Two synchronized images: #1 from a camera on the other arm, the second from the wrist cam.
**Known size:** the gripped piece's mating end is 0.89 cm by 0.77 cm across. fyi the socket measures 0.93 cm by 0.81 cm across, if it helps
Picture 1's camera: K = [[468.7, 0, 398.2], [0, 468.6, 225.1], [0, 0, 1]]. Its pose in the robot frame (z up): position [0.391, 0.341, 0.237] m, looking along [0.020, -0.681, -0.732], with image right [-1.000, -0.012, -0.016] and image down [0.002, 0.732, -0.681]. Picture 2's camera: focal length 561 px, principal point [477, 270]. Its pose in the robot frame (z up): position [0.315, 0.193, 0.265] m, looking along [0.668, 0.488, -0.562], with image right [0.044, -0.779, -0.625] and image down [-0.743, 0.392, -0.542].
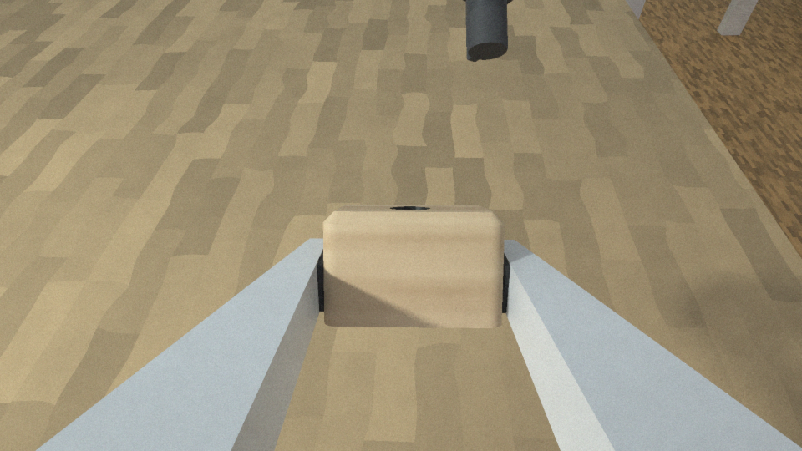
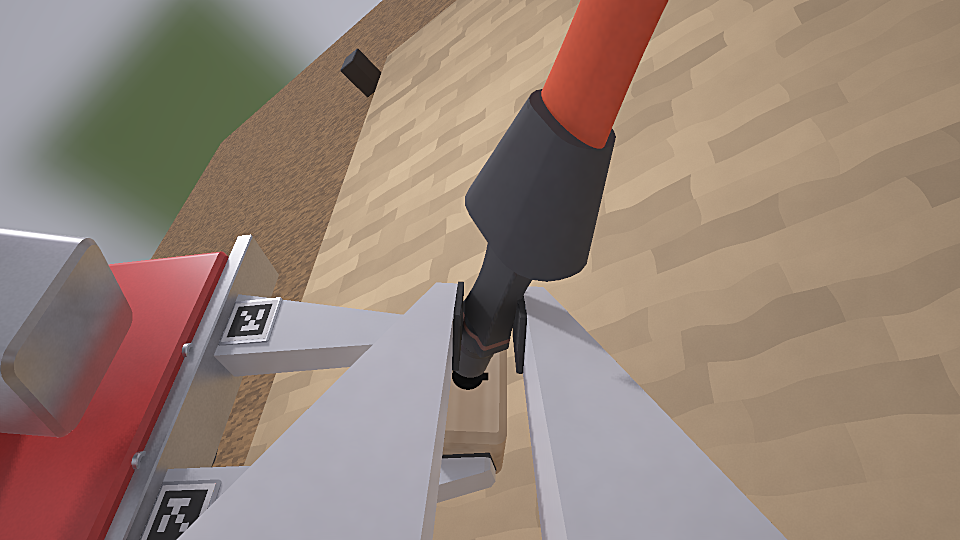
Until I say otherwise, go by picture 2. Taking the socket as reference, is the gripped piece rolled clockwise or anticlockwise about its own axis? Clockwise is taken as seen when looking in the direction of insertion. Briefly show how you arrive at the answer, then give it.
Across its tip, its midline runs from [459, 345] to [477, 377]
Matched to the socket, that would run from [469, 345] to [467, 378]
So it's rolled about 30° anticlockwise
Final answer: Anticlockwise

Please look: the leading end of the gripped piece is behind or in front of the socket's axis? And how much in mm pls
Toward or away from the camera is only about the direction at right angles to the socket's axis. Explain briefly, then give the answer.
Picture 2: tip at [468, 361], socket at [467, 375]
Picture 1: tip at [487, 51], socket at [410, 208]
Let g be the gap along the axis, d the offset away from picture 2's camera, and s the offset to the right in picture 2
s ≈ 0.0 mm
In picture 2 it looks 2.8 mm out along the axis: 0.51 g + 0.86 d = 2.8
In picture 1 it looks 29.9 mm out along the axis: 1.0 g + 0.08 s = 29.9
Solving: g = 29.9 mm, d = -14.5 mm
Final answer: 14.5 mm in front

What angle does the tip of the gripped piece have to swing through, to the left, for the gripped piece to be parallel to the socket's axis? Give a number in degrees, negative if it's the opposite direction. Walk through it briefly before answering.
Tip at [468, 361]
50 mm back along its center line: [552, 164]
If it were straight, that would be at [473, 156]
The difference has a component of 79.5 px to the right
At about 7.57 px/mm, that's 79.5 / 7.57 = 10.5 mm
Its tail end leans asin(10.5 / 50) = 12° that way, so its tip points to the left
Final answer: -12
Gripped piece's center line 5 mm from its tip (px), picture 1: [486, 26]
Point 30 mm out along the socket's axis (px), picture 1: [411, 50]
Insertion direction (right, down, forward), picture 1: [-0.01, 0.99, 0.12]
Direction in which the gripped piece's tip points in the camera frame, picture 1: [0.00, 1.00, -0.09]
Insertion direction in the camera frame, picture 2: [-0.03, 0.66, 0.75]
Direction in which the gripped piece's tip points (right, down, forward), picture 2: [-0.23, 0.64, 0.73]
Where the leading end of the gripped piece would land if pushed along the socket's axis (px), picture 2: [466, 428]
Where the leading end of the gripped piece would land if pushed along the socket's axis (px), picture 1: [483, 208]

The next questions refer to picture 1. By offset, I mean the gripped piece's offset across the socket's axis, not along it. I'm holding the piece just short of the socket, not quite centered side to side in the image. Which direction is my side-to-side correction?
Leftward.

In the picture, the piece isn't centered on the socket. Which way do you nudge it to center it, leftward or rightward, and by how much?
Leftward, 14.3 mm
